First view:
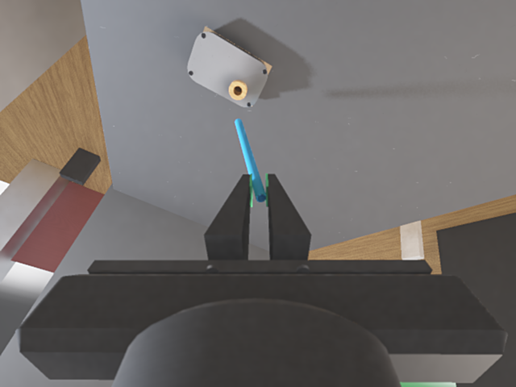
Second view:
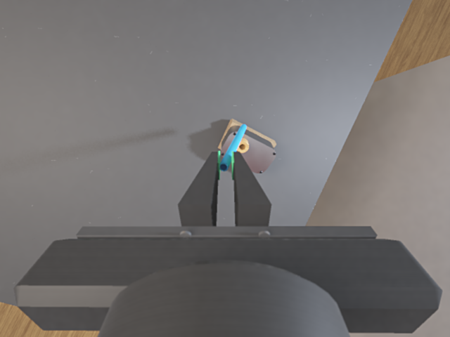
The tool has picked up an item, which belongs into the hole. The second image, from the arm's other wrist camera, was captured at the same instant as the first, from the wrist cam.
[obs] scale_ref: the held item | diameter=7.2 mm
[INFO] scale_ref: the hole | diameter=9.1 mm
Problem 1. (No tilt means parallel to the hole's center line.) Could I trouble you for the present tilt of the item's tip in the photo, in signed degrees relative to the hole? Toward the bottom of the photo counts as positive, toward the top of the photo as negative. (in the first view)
-6°

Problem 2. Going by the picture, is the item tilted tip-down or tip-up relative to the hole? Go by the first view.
tip-up

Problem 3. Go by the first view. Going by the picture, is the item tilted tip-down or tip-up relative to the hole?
tip-up

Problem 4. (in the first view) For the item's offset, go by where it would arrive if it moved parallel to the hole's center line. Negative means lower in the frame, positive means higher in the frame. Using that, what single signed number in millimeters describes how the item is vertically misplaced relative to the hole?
-29.4 mm

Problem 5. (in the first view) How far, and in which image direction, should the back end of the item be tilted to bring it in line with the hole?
11° to the left

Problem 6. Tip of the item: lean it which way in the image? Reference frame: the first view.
Right

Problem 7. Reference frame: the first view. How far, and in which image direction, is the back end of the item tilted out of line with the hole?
11° to the right
